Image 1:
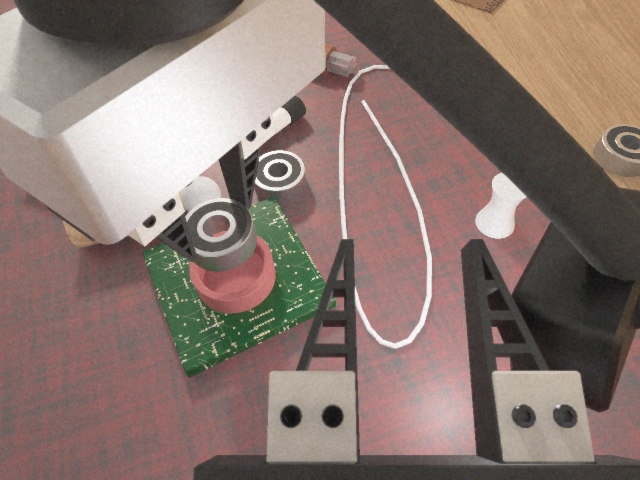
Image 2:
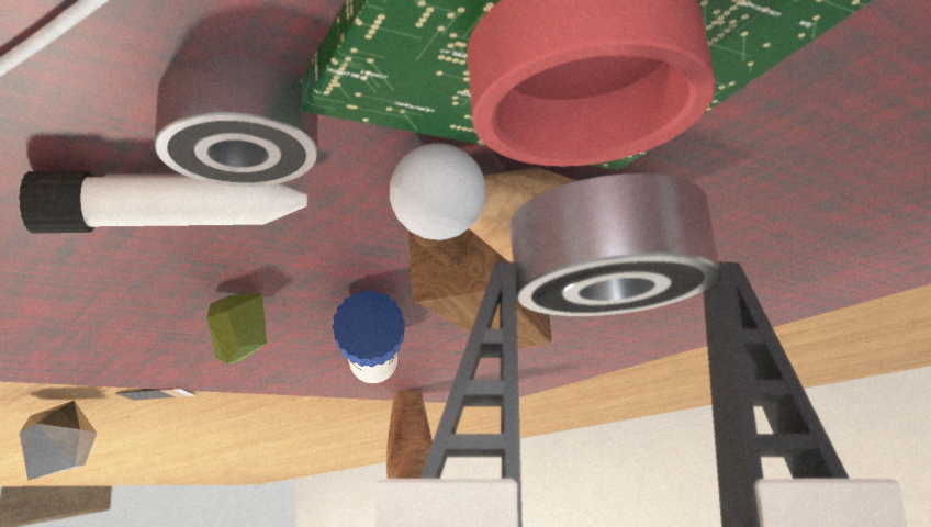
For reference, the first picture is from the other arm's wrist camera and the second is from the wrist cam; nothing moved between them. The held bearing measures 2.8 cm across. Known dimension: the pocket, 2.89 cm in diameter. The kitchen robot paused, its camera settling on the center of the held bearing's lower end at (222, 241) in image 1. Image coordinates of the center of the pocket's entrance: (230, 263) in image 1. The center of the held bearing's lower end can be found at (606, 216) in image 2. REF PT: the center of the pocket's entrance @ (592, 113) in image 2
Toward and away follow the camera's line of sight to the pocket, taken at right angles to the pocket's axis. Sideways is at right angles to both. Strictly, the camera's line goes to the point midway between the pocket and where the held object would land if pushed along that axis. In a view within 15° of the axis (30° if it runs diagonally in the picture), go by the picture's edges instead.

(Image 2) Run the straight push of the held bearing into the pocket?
Yes. It's lined up and straight, so slide it straight in.
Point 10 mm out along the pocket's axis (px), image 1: (225, 250)
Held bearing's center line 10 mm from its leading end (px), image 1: (216, 227)
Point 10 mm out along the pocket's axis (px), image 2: (600, 173)
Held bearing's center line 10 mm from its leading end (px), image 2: (615, 282)
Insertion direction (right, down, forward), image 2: [-0.07, -0.94, 0.33]
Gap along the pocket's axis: 16.8 mm
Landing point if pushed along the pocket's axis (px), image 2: (592, 113)
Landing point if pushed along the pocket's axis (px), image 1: (230, 263)
